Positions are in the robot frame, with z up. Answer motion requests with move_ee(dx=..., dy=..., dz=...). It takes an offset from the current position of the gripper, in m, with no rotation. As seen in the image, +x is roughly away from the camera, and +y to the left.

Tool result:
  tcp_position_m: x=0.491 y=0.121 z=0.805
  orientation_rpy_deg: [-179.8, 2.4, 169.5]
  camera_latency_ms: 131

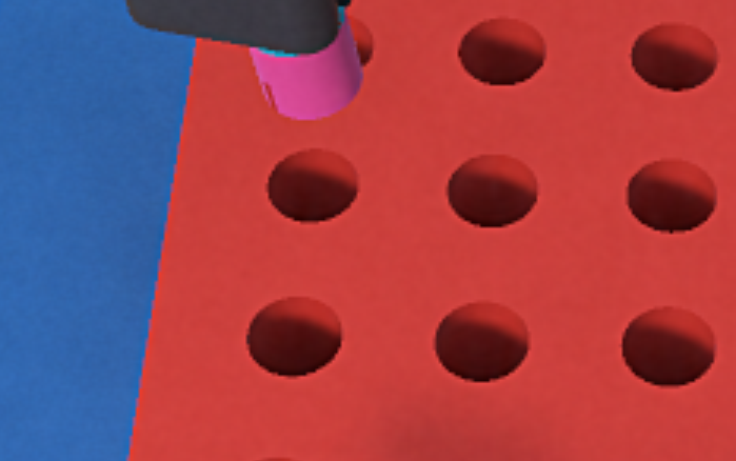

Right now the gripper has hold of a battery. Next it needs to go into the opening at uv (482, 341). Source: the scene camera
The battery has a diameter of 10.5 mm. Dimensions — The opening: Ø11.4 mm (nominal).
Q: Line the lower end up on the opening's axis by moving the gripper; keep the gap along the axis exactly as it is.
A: move_ee(dx=-0.003, dy=-0.016, dz=0.000)
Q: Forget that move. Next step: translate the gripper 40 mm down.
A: move_ee(dx=0.000, dy=0.000, dz=-0.040)
